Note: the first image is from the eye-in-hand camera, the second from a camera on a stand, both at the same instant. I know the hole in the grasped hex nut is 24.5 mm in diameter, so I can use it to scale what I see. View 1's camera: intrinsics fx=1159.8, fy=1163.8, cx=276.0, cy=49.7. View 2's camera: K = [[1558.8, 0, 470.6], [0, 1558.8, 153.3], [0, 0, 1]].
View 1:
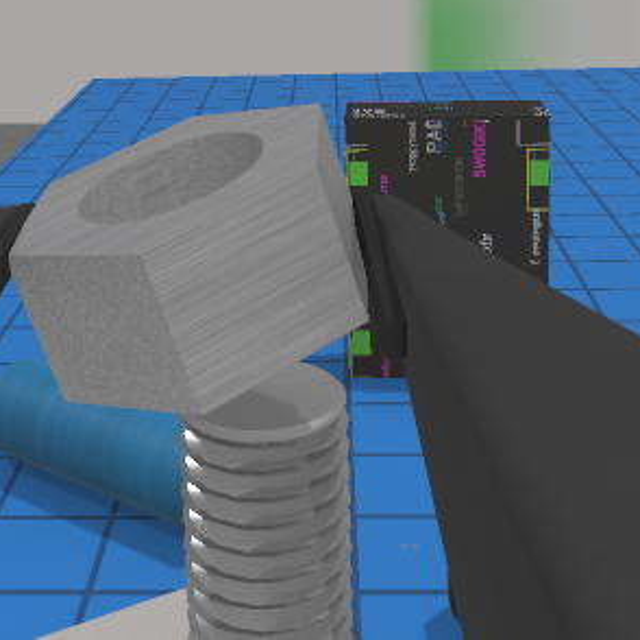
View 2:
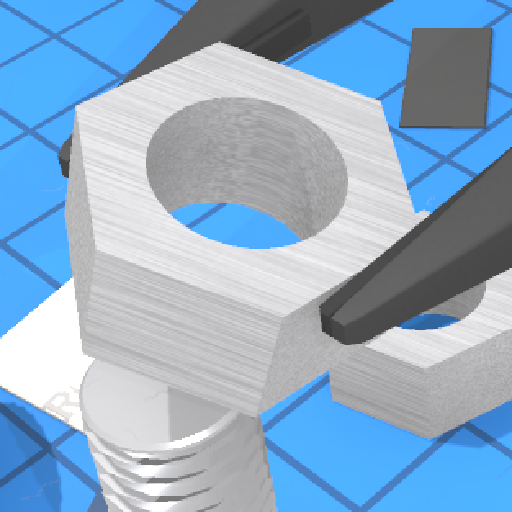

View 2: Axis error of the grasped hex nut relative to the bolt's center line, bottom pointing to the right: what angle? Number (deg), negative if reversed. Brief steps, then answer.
Bottom at [225, 274]
20 mm back along its center line: [248, 171]
If it were straight, that would be at [203, 155]
The difference has a component of 39.6 px to the right
At about 8.36 px/mm, that's 39.6 / 8.36 = 4.7 mm
Its upper end leans asin(4.7 / 20) = 14° that way, so its bottom points to the left
Answer: -14
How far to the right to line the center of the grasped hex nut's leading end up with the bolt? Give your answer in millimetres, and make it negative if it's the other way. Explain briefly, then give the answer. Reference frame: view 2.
Bottom at [225, 274], bolt at [165, 380]
Gap along the axis ≈ 14.9 mm
Pushed straight on, it lands at [239, 353]
Its miss has a component of 78.4 px to the right
Scale that way ≈ 7.57 px/mm
Offset = 78.4 / 7.57 = 10.4 mm
Answer: -10.4
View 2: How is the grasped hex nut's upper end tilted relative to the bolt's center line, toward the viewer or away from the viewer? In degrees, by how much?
Toward, 11°
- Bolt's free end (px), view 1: [262, 392]
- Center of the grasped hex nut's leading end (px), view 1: [223, 317]
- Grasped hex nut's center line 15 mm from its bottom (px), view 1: [185, 213]
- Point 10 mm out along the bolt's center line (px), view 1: [260, 323]
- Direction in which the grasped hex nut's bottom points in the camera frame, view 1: [0.31, 0.92, 0.24]
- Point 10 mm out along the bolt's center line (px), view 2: [153, 328]
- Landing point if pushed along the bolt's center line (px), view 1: [228, 426]
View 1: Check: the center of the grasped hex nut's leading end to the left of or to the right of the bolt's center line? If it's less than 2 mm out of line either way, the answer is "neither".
Left
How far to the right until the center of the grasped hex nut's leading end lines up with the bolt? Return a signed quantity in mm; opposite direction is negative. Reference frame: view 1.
4.8
